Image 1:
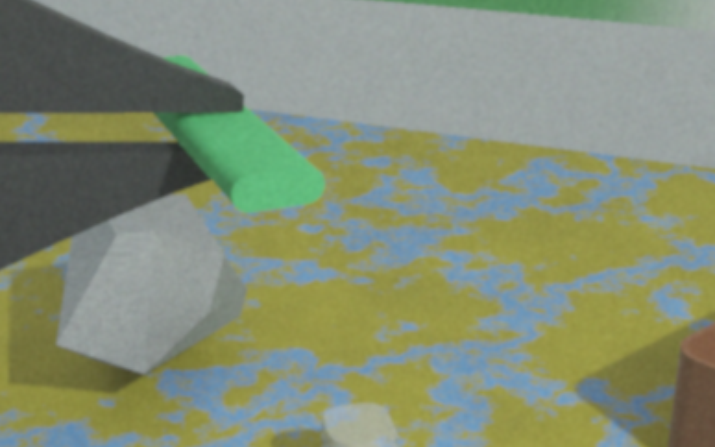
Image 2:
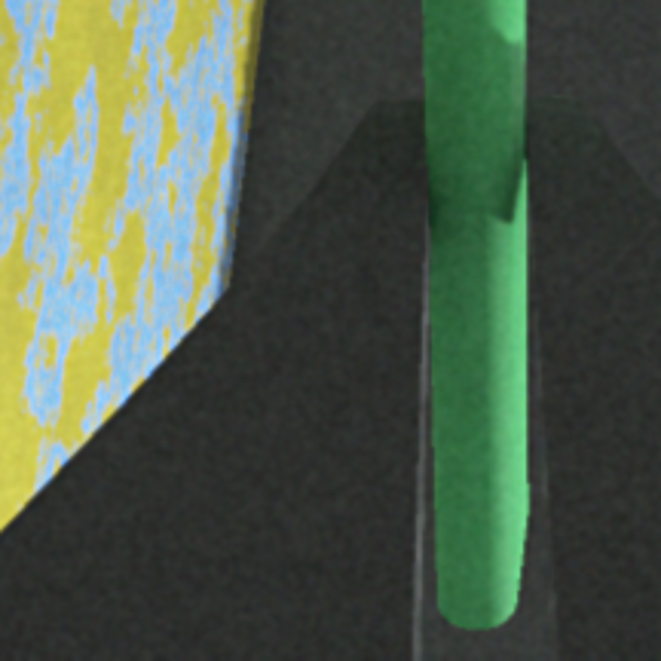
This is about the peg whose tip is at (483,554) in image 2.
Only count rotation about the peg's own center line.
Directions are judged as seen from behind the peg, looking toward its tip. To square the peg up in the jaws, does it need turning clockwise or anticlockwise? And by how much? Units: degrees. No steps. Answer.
anticlockwise, 7 degrees

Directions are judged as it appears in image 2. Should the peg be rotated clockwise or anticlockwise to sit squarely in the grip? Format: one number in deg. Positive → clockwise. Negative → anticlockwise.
-7

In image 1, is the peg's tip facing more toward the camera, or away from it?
toward
